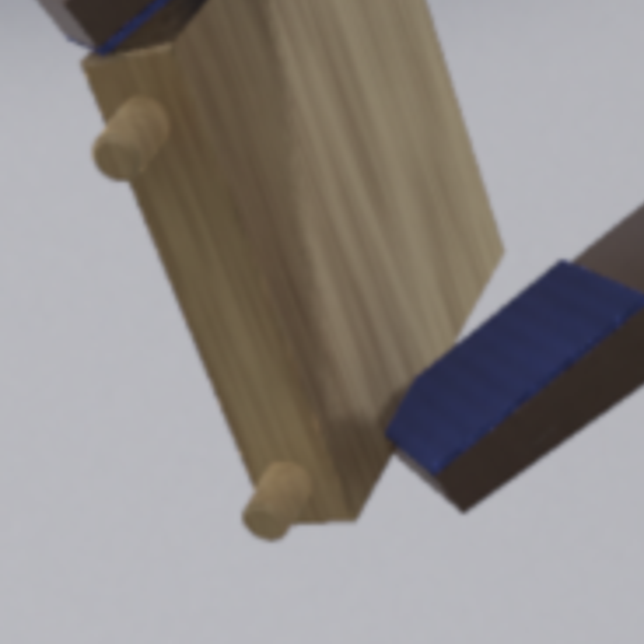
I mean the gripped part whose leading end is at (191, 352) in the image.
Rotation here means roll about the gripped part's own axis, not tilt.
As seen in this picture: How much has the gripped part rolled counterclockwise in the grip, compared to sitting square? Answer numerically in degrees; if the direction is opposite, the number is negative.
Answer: -19
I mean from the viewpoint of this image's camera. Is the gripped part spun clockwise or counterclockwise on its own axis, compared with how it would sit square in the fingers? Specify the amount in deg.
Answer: clockwise, 19°
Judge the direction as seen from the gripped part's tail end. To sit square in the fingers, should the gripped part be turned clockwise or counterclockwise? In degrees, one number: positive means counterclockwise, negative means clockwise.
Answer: -19
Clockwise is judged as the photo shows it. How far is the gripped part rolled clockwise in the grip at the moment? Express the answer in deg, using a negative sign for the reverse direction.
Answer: +19
